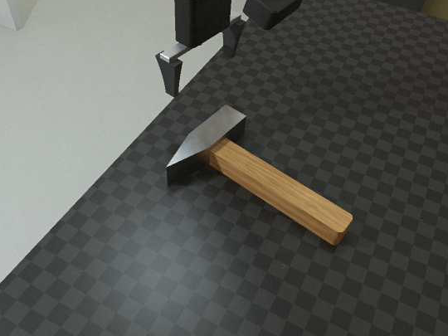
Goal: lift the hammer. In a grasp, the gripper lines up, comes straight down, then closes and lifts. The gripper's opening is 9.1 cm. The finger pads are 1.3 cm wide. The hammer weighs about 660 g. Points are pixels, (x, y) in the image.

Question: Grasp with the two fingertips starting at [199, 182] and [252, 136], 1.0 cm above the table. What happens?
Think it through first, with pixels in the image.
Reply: Way in: clear.
The fingers overlap it by 1.2 cm from their tips.
Width at the pads: 2.5 cm
Once gripped, the pads press on it head-on.
Weight: about 660 g
Center of mass: [214, 144], 2.1 cm horizontally from the middle of where it's gripped
The pads can hold that.
Answer: It's held firmly, and lifts cleanly.
